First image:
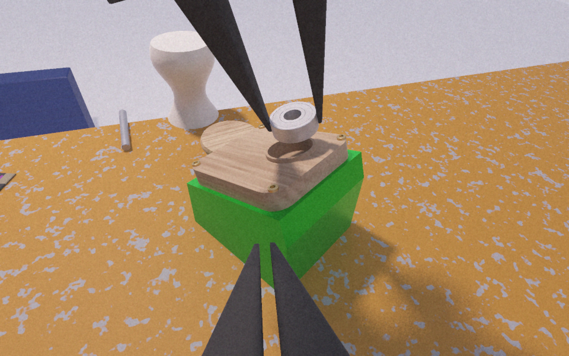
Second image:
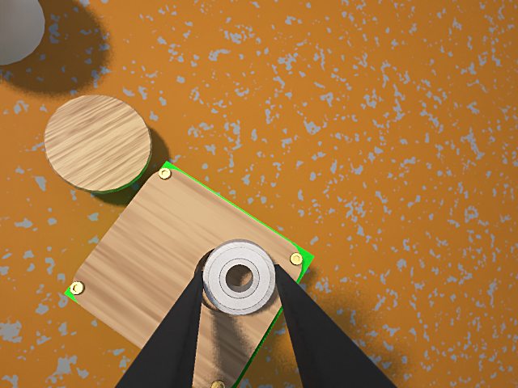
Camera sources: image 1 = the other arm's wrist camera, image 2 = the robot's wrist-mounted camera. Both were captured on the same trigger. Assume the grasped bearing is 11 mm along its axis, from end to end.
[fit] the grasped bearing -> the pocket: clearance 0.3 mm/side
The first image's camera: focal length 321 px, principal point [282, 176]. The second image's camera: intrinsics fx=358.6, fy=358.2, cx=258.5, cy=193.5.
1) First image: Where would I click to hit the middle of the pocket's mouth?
[290, 147]

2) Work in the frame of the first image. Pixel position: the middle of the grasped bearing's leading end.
[295, 128]

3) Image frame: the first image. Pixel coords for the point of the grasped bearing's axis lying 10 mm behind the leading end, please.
[292, 115]

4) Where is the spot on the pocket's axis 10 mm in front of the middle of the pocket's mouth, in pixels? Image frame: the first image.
[286, 133]

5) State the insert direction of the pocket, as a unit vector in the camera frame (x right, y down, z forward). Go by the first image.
[0.21, 0.85, 0.48]

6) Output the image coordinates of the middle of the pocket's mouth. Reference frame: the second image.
[226, 278]

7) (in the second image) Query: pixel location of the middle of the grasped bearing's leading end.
[238, 273]

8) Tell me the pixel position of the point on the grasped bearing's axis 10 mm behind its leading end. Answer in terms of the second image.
[239, 278]

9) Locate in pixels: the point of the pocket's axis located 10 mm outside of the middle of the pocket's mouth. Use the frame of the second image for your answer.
[225, 278]

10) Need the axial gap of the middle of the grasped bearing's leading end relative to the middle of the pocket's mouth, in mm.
11.7 mm

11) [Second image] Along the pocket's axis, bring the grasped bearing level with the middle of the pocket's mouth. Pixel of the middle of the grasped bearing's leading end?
[238, 274]

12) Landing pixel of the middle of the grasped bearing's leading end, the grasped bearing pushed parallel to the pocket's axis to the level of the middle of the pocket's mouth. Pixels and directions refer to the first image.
[298, 144]

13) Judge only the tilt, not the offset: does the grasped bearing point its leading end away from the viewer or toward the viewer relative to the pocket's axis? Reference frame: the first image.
Away

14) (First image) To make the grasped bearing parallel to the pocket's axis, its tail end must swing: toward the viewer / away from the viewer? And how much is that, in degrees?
Away, 14°

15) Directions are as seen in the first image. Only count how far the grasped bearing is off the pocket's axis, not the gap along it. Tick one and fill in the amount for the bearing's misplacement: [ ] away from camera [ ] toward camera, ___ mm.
Away from camera, 0.7 mm

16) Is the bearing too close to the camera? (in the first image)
No.
